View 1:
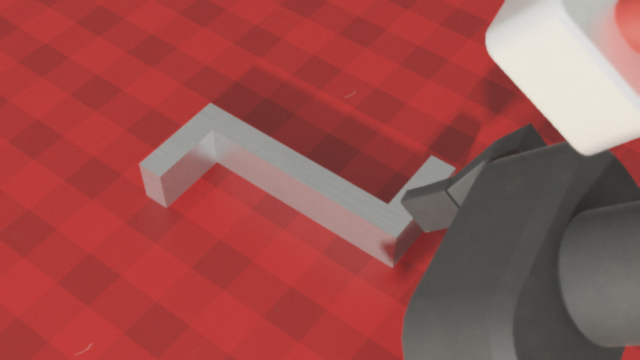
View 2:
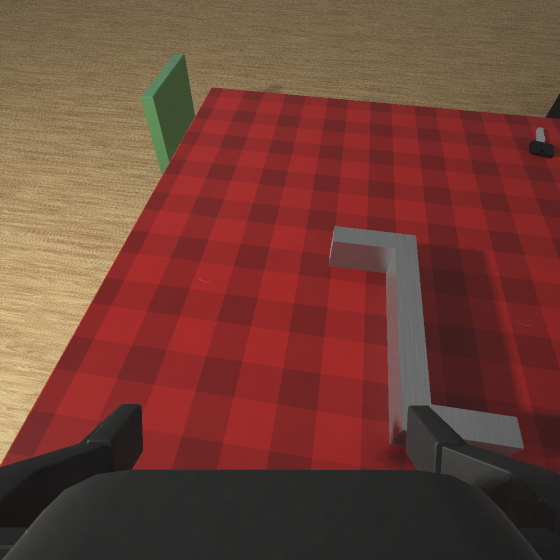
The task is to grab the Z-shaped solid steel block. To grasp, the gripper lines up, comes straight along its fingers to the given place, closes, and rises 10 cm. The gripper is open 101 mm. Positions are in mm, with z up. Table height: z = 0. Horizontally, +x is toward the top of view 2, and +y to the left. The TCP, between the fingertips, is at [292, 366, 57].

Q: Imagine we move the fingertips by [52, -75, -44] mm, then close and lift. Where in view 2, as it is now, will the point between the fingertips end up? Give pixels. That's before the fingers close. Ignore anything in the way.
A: [410, 357]

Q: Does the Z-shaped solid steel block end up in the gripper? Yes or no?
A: Yes

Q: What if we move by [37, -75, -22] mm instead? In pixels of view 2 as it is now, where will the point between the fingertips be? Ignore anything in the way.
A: [429, 365]
